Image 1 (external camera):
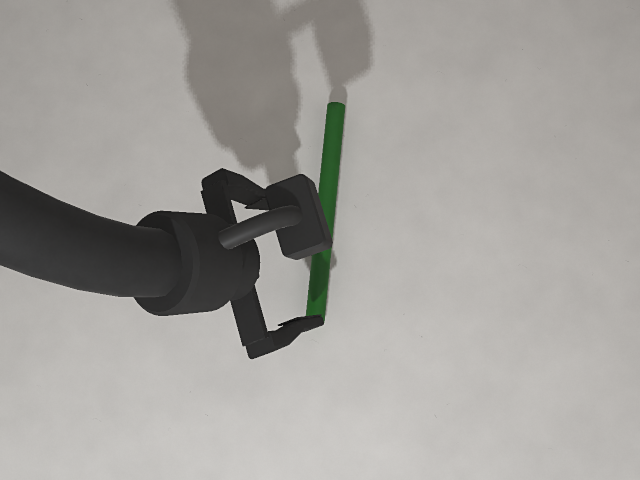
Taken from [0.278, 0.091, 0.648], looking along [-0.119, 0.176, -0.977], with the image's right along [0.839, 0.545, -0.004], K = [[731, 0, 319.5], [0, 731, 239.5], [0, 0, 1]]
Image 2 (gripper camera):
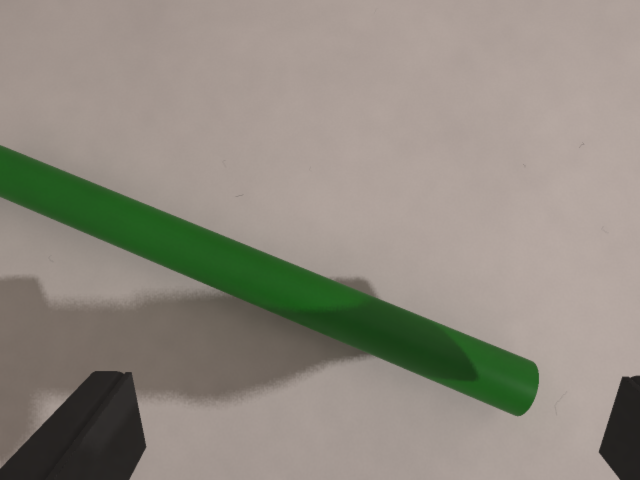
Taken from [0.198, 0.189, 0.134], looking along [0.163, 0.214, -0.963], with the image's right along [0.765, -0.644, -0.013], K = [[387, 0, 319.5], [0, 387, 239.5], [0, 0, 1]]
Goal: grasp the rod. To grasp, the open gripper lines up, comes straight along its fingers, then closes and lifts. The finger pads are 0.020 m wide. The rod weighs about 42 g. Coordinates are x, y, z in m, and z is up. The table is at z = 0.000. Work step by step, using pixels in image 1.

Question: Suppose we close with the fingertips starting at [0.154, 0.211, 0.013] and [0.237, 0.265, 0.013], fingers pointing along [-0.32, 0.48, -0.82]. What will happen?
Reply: Open fingertips: [280, 207] and [390, 206]
Their height above the table: 0.013 m
Way in: clear.
The fingers overlap it by 0.012 m from their tips.
Width at the pads: 0.016 m
Once gripped, the pads press on it about 5° from head-on.
Weight: about 42 g
Center of mass: [325, 210]
The pads can hold that.
Answer: It's held firmly, and lifts cleanly.
